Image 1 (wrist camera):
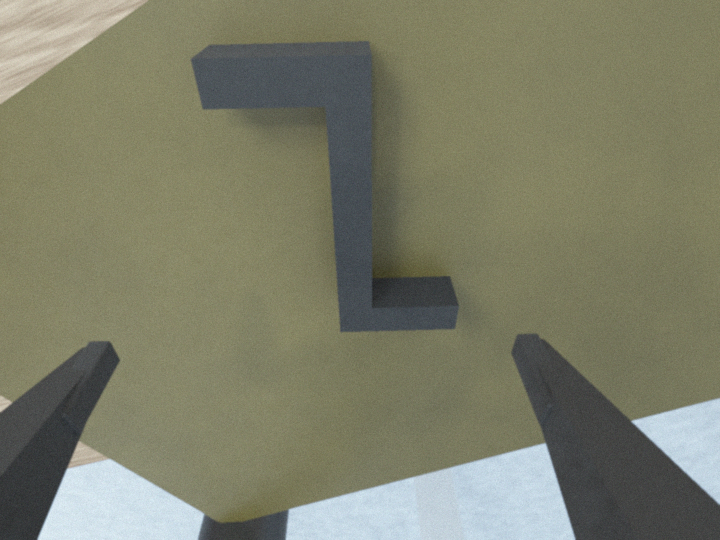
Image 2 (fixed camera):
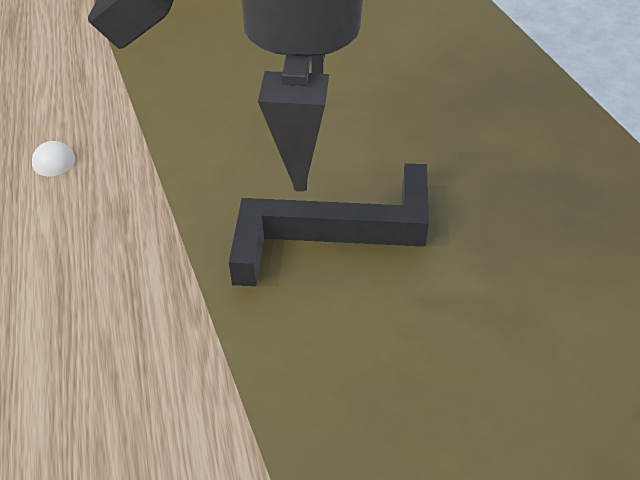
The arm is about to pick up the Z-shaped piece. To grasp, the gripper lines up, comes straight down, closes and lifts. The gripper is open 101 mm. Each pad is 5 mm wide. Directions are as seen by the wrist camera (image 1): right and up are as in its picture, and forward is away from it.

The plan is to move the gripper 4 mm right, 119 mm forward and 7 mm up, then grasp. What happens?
A finger hits the Z-shaped piece on the way in.

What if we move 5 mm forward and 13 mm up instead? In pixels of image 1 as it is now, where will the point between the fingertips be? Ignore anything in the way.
(318, 293)

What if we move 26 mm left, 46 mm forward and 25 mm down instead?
(257, 393)

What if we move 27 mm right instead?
(421, 346)

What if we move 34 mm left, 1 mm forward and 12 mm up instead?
(185, 299)

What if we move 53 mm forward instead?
(330, 321)

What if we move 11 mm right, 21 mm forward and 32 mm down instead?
(359, 440)

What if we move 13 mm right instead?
(367, 346)
